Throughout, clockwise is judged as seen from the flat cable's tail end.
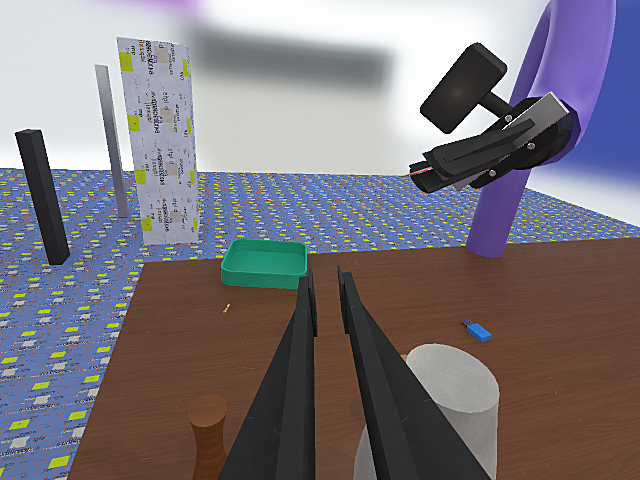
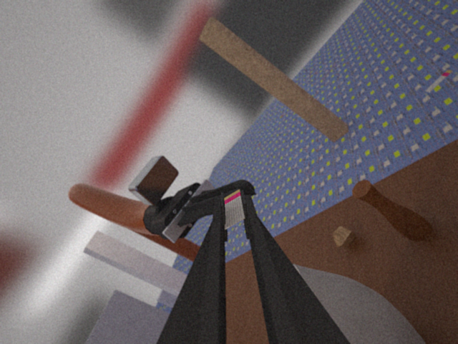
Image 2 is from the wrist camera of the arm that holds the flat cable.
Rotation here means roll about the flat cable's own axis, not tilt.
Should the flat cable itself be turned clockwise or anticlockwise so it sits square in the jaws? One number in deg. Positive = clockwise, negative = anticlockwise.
+26
